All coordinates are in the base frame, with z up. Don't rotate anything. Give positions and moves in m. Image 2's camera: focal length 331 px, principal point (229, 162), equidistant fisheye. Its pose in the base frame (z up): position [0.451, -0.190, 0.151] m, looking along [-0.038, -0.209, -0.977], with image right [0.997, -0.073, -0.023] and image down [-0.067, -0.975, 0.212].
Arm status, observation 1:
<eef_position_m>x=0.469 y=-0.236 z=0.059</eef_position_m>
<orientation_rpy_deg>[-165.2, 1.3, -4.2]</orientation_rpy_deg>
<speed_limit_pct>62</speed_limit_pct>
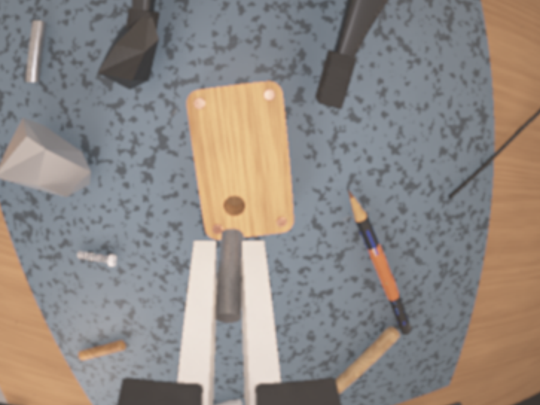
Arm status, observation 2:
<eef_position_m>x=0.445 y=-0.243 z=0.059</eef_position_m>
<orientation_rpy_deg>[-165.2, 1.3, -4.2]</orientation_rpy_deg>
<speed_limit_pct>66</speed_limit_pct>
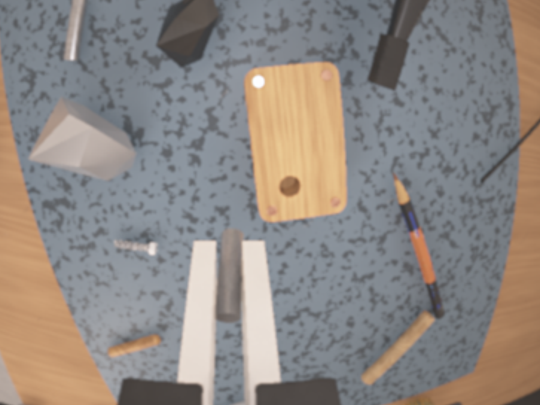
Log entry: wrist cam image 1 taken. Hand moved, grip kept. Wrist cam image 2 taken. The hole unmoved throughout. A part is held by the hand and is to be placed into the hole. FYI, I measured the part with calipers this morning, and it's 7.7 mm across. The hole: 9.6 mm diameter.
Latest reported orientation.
[-165.2, 1.3, -4.2]
